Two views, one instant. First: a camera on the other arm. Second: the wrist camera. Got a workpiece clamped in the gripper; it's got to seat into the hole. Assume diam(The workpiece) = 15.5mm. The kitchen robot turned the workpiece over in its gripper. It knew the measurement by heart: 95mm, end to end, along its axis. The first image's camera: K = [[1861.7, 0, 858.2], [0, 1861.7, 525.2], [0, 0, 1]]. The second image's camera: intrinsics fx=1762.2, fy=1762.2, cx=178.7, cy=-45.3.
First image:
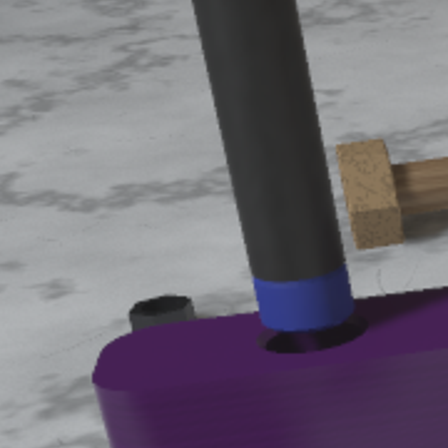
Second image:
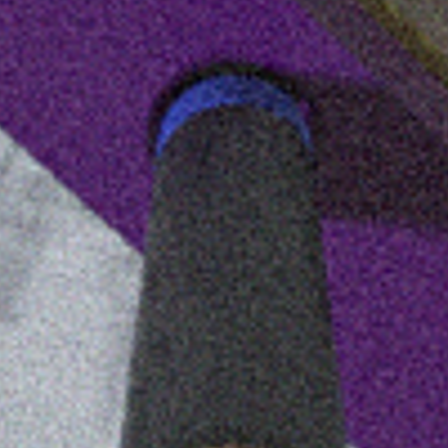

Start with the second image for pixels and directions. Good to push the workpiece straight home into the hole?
Yes. It's lined up and straight, so push it straight in.
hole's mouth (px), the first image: (313, 332)
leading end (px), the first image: (309, 318)
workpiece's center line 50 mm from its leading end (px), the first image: (248, 21)
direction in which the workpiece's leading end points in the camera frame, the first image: [0.05, 0.88, 0.46]
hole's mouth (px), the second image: (235, 139)
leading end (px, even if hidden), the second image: (234, 145)
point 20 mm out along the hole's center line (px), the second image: (235, 208)
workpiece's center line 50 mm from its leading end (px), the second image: (233, 367)
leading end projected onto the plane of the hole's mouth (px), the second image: (234, 138)
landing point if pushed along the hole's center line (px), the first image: (312, 332)
